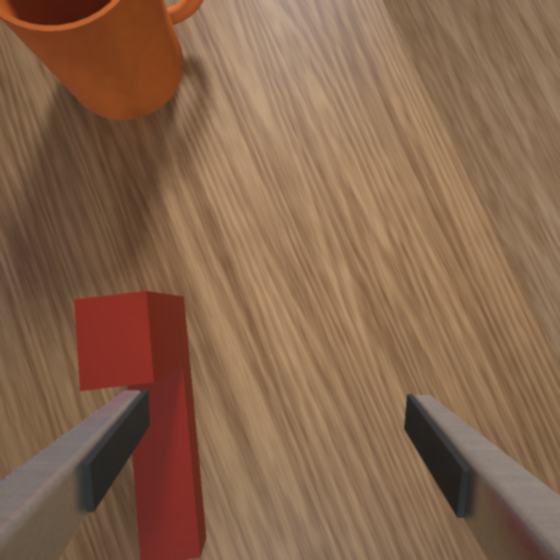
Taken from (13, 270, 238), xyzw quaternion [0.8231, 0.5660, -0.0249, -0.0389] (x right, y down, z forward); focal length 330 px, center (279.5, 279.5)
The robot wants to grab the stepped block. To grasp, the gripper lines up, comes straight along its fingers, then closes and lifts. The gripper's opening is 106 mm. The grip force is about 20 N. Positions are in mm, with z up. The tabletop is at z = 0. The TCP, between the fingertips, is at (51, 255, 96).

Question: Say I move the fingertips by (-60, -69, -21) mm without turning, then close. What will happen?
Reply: The fingers miss it, and close on air.

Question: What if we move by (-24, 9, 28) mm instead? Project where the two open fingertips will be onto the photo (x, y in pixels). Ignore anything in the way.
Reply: (121, 353) and (434, 357)

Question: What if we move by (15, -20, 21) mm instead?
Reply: (85, 488) and (391, 492)
